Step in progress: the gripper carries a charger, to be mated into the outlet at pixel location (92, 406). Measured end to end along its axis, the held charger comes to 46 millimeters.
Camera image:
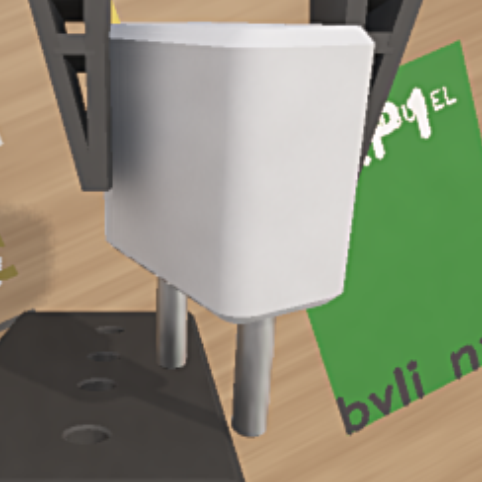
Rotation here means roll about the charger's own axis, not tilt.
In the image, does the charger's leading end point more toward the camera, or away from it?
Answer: away
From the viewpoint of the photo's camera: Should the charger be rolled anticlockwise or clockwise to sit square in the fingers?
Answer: clockwise
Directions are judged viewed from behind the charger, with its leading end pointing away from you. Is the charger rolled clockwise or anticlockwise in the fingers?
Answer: anticlockwise
